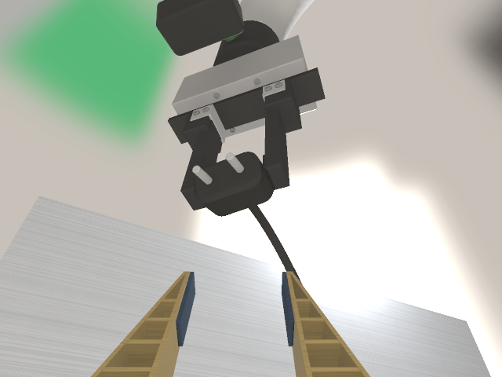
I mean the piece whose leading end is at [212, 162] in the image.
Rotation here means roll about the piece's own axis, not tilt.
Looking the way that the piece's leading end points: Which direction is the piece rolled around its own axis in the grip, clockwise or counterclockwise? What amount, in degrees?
Clockwise, 5.1°

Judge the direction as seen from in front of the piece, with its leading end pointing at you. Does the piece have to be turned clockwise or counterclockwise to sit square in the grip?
Clockwise
